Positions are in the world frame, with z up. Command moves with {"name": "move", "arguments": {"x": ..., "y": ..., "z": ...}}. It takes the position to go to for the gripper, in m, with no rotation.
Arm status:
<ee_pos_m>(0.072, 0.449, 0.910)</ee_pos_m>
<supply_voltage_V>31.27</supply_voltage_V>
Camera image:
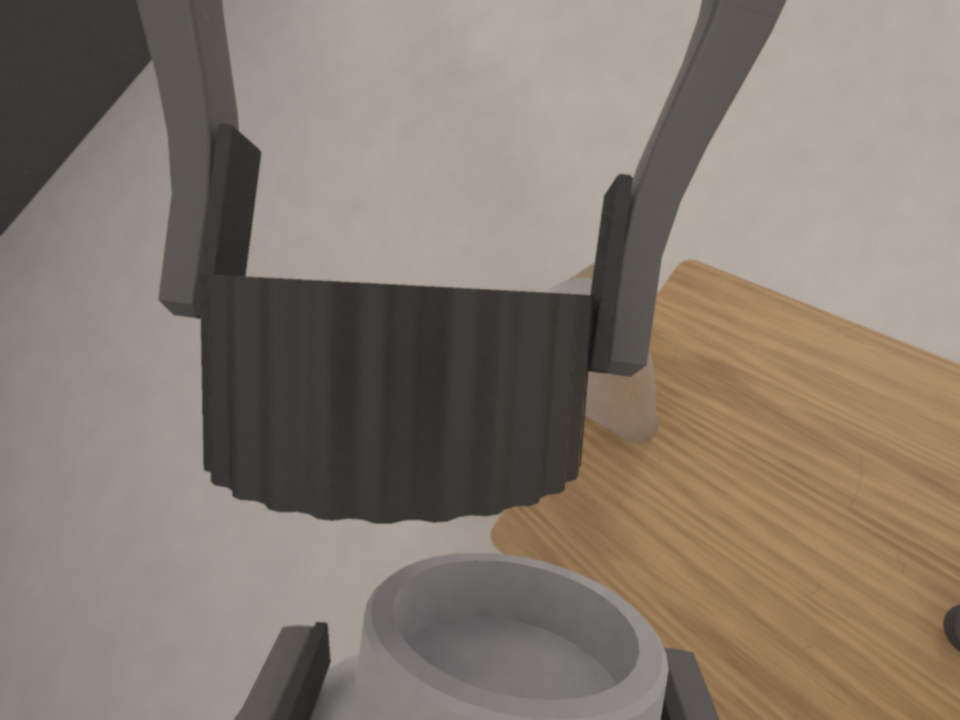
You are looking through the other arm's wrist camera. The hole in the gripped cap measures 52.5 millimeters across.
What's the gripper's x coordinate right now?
0.072
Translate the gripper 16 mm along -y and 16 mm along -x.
{"name": "move", "arguments": {"x": 0.056, "y": 0.433, "z": 0.910}}
